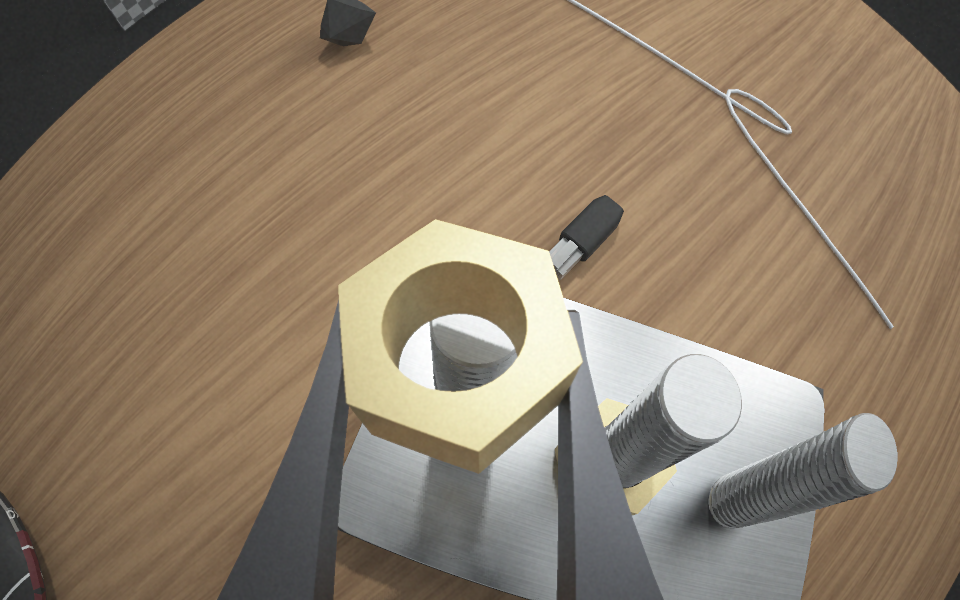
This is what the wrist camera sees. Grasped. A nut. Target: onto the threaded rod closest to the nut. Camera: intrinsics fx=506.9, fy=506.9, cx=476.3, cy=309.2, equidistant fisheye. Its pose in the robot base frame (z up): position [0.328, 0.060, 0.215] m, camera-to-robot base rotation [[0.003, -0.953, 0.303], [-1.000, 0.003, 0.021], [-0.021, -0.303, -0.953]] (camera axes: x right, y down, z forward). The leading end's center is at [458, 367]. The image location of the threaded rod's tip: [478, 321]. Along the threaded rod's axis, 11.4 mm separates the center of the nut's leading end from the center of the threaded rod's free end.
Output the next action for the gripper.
Swing the nut's rear end 3 degrees to the right, pivoting on its leading end. Move the nut 3.5 mm to the right and 16.6 mm further from the camera. Then guide it straight on.
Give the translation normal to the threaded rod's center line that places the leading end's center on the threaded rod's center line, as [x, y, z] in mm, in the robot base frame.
[16.1, -4.4, -3.3]
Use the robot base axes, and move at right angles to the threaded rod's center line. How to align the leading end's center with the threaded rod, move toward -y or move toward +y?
-y
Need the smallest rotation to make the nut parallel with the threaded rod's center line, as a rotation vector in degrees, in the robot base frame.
[3, 0, -1]
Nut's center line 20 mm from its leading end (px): [454, 323]
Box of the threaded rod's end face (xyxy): [432, 282, 523, 363]
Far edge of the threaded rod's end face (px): [480, 282]
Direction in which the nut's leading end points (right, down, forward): [0.01, 0.48, 0.88]
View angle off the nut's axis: 22 degrees
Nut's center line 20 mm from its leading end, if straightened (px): [460, 323]
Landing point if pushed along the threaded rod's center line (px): [458, 386]
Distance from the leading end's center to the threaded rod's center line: 17.0 mm
